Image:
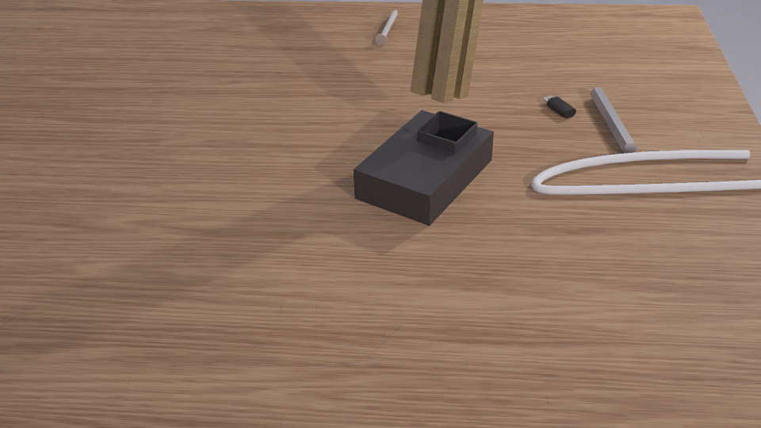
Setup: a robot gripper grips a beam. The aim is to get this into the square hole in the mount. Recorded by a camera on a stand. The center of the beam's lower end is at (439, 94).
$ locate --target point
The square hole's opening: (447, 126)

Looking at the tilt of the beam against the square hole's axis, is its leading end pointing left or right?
Left
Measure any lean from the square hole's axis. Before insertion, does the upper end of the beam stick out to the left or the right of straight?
right
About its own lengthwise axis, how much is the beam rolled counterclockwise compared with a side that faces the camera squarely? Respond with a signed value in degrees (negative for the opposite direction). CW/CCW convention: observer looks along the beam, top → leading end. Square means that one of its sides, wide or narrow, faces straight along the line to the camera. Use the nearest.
-34
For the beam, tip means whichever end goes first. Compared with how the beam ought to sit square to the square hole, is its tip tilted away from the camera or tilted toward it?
Toward it
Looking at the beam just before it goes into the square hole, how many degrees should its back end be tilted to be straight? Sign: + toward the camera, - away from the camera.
+14°
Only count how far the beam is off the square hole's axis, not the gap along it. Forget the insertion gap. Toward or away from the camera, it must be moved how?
Toward the camera
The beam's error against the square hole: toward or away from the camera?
Away
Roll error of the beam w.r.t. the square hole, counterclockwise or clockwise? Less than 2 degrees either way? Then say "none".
Clockwise
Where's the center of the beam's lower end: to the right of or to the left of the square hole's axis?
Left
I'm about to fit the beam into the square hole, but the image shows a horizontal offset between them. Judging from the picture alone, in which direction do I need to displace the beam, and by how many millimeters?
Right, 7 mm.
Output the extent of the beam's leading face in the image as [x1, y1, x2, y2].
[410, 85, 467, 103]
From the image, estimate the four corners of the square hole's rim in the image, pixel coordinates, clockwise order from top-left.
(418, 130), (439, 111), (476, 122), (456, 142)
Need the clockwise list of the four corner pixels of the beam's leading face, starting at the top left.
(410, 91), (434, 85), (467, 96), (443, 103)
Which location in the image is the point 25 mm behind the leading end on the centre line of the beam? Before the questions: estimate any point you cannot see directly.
(444, 60)
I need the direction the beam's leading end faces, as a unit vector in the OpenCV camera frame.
[-0.12, 0.91, 0.41]
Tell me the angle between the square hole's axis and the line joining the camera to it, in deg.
59
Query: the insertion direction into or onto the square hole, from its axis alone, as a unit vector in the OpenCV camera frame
[0.02, 0.80, 0.61]
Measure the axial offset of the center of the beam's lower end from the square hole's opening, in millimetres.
16
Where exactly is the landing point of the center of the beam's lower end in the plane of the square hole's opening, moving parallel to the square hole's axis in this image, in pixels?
(438, 114)
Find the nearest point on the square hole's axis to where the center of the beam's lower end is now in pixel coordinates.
(448, 106)
